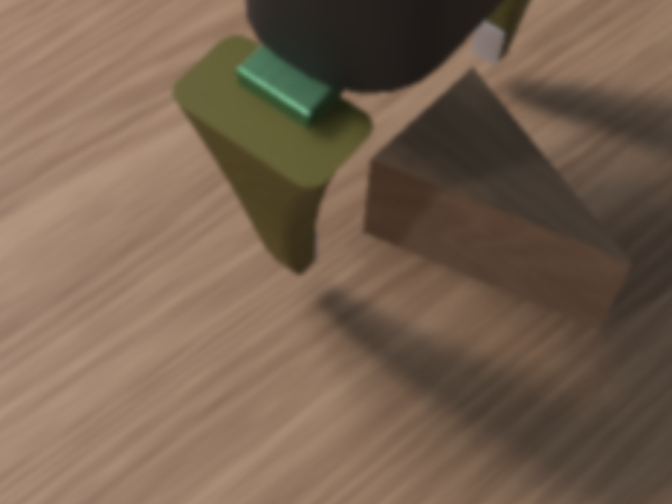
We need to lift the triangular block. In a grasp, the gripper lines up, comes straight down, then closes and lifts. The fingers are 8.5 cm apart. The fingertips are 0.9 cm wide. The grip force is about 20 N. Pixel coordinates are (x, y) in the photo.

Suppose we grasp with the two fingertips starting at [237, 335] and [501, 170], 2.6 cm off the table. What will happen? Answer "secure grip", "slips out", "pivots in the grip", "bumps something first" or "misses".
bumps something first
